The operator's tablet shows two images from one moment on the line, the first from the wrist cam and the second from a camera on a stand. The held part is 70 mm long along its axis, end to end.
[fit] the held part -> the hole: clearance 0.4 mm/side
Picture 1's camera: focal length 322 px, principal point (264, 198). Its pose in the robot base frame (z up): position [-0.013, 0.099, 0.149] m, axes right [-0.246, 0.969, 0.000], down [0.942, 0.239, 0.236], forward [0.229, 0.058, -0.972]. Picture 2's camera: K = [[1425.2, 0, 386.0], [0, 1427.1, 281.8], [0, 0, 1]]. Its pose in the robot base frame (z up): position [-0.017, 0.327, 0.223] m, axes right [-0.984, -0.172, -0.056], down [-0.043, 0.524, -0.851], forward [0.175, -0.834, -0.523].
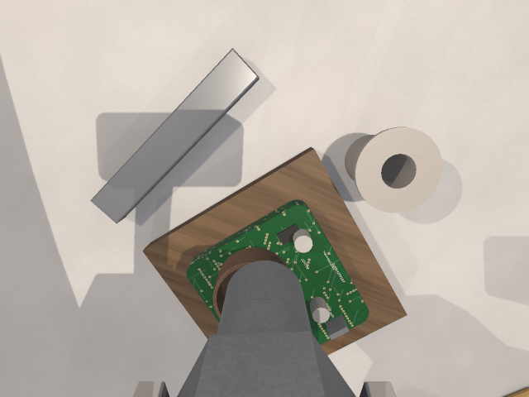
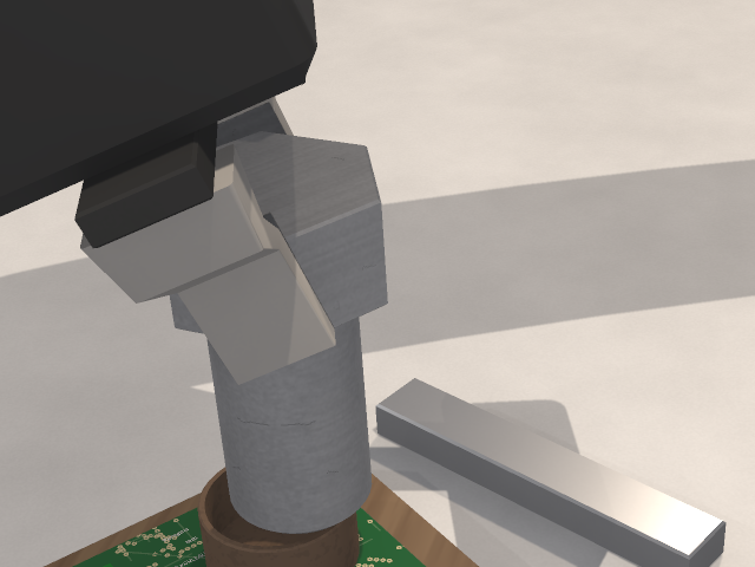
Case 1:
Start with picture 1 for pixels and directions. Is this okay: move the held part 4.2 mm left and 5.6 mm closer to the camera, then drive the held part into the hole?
Not yet. That move goes the wrong way. Shift the held part 4.2 mm left and 5.6 mm farther from the camera. Then slide it straight in.
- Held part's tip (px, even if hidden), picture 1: (264, 293)
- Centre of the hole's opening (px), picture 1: (253, 300)
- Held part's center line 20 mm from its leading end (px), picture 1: (264, 326)
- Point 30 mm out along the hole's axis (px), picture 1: (250, 353)
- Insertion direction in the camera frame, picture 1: [0.00, -0.24, 0.97]
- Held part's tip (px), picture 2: (301, 492)
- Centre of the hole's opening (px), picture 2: (276, 497)
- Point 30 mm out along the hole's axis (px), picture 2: (261, 377)
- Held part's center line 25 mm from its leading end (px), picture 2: (290, 391)
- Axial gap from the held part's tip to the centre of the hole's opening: 4.2 mm
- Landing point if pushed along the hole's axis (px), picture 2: (303, 509)
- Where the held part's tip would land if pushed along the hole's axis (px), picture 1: (264, 287)
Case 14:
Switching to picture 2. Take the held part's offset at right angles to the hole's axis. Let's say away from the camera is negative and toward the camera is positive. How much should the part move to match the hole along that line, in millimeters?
-4.7 mm
